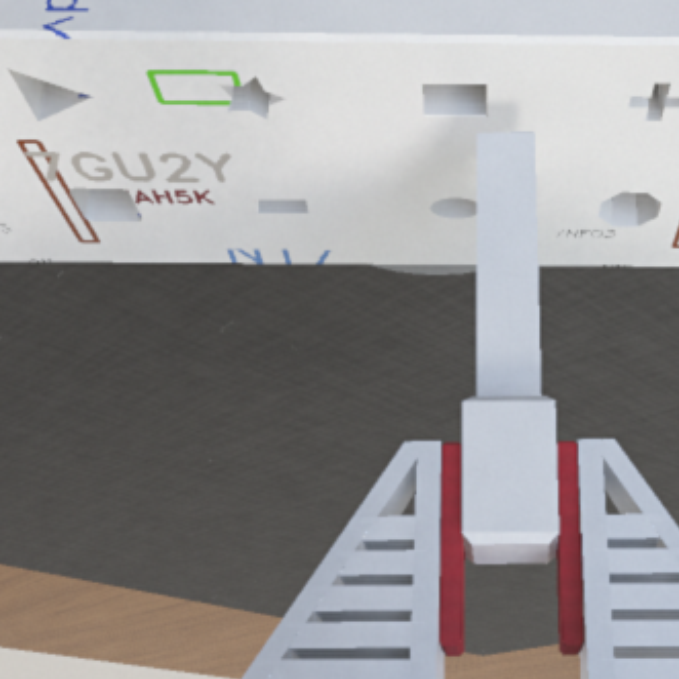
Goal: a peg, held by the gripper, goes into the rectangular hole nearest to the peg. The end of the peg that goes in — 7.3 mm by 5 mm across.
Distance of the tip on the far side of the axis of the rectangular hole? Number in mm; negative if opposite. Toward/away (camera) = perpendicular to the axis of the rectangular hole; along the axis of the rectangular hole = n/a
-0.1
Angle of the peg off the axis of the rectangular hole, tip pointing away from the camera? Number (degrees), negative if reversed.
0
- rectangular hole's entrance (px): (455, 100)
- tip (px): (506, 142)
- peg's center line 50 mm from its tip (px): (510, 516)
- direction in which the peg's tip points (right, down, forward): [0.00, -0.93, 0.37]
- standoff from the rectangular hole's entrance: 6.6 mm
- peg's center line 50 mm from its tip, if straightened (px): (510, 516)
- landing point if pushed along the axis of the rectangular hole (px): (505, 99)
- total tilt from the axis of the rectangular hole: 0 degrees
